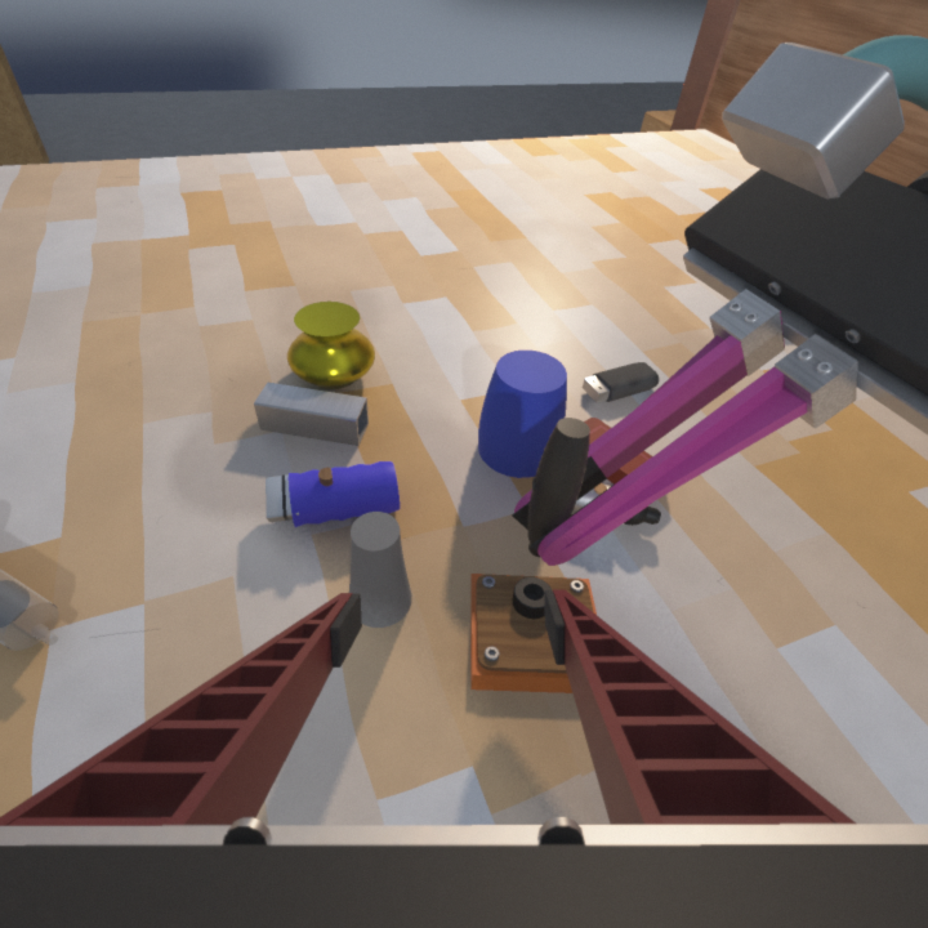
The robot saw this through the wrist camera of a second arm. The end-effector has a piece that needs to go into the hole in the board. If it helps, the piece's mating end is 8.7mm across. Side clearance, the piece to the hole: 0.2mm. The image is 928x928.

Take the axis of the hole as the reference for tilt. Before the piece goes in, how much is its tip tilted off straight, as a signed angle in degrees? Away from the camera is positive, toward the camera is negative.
+2°
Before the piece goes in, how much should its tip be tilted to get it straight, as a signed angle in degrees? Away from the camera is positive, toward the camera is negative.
-2°
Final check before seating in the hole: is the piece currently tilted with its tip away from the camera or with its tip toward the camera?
It is tilted with its tip 2° away from the camera.
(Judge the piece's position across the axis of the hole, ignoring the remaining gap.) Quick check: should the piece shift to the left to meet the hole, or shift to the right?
It should shift to the right.
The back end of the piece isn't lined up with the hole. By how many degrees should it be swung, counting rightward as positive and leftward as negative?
-3°
